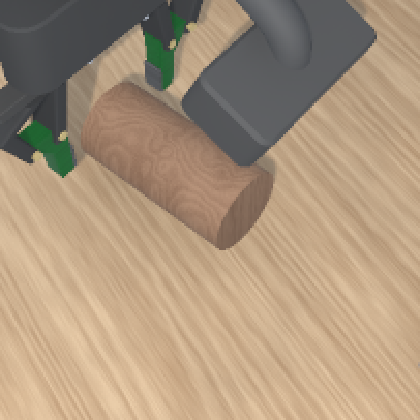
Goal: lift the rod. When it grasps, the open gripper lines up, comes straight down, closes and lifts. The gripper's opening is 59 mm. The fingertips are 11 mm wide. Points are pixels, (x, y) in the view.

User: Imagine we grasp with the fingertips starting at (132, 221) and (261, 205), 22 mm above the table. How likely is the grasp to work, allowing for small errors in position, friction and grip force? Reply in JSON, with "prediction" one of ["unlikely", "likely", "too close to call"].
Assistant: {"prediction": "unlikely"}
